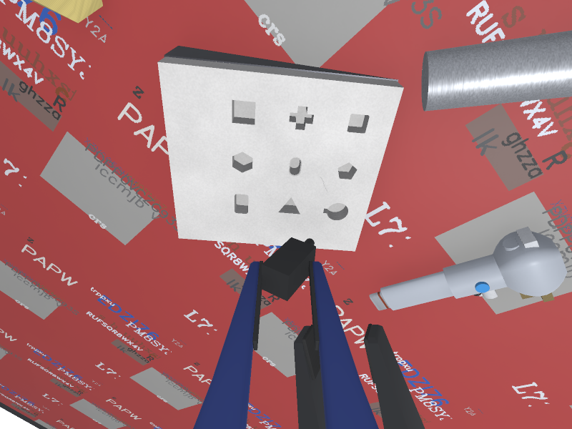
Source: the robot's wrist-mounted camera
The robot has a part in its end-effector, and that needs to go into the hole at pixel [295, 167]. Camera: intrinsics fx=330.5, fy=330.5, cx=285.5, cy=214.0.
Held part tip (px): (310, 245)
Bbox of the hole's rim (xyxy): [289, 158, 300, 175]
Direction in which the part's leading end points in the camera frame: [0.52, -0.41, 0.75]
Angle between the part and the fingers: 32°
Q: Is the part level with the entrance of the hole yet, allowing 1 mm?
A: No
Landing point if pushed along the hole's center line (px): (307, 215)
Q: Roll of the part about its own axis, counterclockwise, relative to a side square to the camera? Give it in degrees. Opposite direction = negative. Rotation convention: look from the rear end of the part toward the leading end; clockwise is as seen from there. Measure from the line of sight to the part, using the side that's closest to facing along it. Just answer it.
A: +30
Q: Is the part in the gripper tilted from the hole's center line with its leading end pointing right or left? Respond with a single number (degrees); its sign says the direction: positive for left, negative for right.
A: -30
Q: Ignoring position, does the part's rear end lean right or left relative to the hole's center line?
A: Left
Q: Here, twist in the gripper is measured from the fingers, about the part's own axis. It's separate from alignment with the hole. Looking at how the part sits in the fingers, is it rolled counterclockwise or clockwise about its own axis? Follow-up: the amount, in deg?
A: Clockwise, 3°
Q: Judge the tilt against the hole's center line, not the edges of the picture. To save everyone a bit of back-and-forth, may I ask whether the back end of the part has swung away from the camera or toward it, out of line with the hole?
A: Toward
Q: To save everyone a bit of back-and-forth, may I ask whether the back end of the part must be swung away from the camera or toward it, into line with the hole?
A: Away
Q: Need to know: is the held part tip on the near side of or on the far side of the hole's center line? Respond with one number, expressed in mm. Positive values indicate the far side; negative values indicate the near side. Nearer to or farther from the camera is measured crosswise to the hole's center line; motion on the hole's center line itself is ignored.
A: +25
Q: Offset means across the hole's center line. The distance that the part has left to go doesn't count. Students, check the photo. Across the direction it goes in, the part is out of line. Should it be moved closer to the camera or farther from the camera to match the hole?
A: Closer
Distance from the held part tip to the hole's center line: 26 mm
